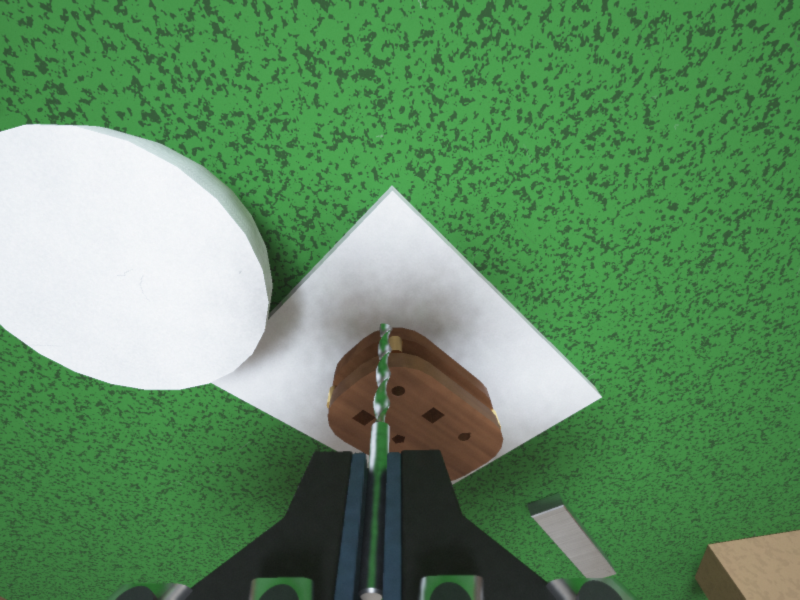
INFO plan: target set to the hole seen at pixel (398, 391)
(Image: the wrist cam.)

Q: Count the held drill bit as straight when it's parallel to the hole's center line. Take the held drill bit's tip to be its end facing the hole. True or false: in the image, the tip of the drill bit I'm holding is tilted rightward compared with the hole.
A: True
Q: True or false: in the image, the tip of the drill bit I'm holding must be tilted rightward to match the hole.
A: False
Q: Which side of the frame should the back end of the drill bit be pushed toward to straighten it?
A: Right
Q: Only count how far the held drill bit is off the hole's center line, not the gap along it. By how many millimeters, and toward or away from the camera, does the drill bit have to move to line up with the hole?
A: 32.1 mm away from the camera.
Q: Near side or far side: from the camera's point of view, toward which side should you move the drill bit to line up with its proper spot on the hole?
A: Far side
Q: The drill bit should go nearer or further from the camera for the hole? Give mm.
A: Further, 32.1 mm.
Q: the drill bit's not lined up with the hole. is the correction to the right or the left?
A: to the right
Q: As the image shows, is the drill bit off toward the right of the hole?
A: No
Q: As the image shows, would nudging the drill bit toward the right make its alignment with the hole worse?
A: No
